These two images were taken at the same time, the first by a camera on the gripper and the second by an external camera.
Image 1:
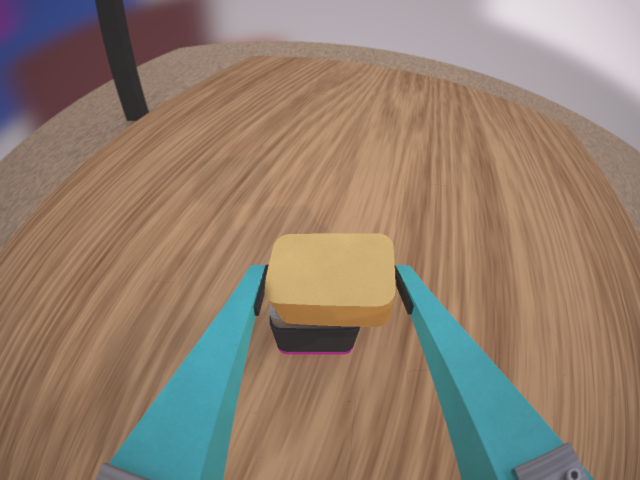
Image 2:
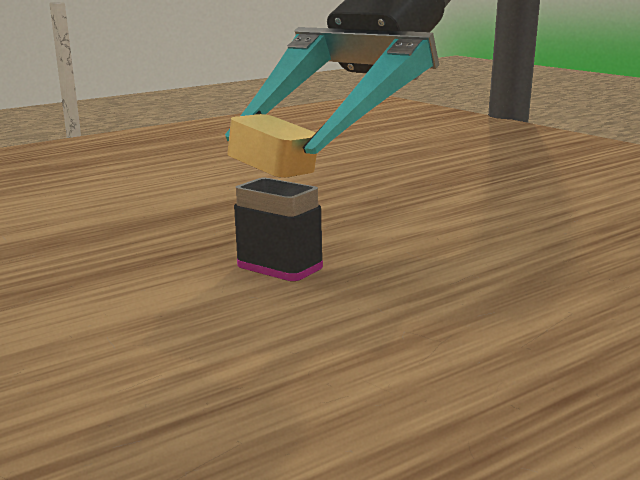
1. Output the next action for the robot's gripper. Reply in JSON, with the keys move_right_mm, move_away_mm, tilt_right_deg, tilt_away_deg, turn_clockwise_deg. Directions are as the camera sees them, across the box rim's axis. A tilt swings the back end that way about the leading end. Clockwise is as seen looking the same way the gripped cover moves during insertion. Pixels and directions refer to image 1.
{"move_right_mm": -9.3, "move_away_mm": 5.4, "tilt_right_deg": 9, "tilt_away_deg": 4, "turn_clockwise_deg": -6}
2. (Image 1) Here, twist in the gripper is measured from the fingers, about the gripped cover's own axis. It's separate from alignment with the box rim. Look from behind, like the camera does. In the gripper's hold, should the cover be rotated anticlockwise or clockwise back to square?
It should be rotated anticlockwise by 6 degrees.
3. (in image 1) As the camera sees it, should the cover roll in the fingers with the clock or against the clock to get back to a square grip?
against the clock
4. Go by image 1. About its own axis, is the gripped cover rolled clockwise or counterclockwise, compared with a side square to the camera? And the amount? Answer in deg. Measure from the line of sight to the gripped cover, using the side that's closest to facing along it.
Clockwise, 15°
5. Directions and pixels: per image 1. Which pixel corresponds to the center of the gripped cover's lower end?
(335, 292)
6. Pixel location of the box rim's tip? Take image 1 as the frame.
(315, 294)
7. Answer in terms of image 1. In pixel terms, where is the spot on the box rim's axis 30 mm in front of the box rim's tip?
(315, 258)
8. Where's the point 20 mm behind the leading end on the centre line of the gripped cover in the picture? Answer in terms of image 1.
(330, 270)
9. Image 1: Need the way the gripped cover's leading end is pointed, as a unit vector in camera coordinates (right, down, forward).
[0.14, 0.60, 0.79]
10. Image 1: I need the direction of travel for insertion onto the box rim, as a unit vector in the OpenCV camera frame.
[-0.02, 0.65, 0.76]
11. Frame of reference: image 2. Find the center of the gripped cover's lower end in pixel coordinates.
(270, 162)
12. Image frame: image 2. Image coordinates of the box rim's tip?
(276, 187)
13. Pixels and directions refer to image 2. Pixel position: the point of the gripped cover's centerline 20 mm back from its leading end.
(274, 130)
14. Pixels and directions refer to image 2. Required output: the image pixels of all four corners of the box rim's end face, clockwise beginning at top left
(232, 187), (262, 176), (320, 187), (291, 198)
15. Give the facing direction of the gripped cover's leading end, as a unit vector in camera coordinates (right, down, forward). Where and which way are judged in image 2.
[-0.14, 0.92, 0.37]
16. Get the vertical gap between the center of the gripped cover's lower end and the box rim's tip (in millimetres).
12.6 mm
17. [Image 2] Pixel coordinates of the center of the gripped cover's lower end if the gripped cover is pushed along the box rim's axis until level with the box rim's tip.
(271, 182)
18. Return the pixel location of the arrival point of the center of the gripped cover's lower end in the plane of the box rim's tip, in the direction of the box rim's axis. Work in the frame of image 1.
(333, 305)
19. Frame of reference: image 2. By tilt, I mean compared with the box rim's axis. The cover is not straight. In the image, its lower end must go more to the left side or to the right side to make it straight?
right
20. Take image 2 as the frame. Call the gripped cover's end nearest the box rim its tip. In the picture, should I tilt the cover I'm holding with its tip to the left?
No
